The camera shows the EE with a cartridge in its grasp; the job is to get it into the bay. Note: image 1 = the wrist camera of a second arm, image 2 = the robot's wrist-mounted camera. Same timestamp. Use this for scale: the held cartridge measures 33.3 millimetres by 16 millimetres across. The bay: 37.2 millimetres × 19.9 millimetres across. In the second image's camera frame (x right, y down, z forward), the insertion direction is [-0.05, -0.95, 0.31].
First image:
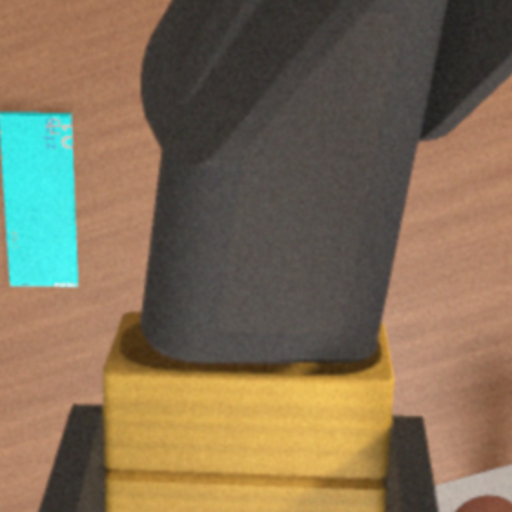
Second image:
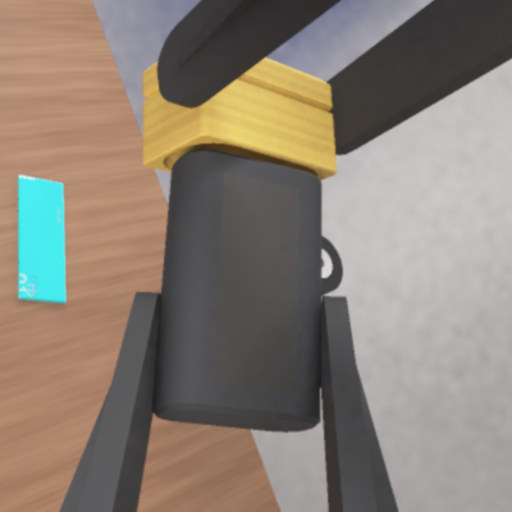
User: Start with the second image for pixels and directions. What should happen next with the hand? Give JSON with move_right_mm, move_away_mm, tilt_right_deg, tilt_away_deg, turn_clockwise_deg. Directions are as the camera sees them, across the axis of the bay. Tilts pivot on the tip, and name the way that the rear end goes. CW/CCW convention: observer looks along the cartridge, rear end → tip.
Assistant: {"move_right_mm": -1.2, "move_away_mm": 3.0, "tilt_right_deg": 4, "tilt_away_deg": 6, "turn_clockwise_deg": 17}

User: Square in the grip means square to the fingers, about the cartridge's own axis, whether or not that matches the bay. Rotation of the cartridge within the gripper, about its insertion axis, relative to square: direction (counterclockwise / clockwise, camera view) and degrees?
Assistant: clockwise, 24°
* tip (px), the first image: (258, 340)
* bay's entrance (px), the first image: (251, 344)
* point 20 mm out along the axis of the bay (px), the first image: (254, 210)
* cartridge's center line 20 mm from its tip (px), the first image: (280, 206)
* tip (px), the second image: (248, 173)
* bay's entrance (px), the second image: (242, 169)
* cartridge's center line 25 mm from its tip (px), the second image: (243, 282)
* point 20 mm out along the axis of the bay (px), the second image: (245, 256)
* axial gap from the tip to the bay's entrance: 2 mm
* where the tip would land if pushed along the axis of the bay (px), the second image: (247, 164)
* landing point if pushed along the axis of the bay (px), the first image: (258, 353)
